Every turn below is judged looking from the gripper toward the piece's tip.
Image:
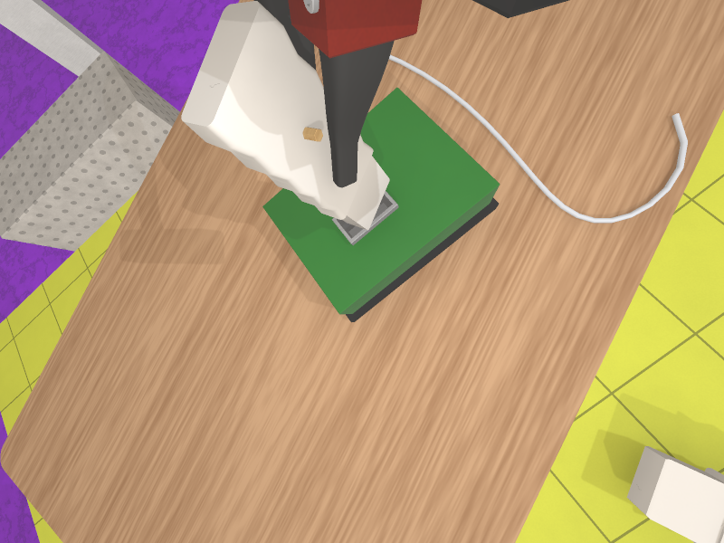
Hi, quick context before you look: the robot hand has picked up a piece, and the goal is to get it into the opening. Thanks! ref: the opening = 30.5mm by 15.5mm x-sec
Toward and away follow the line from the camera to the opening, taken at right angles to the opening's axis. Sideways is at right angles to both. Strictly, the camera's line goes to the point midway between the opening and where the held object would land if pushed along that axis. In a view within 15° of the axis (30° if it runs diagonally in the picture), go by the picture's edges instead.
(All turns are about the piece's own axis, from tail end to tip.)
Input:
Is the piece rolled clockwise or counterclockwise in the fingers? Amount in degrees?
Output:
27° counterclockwise
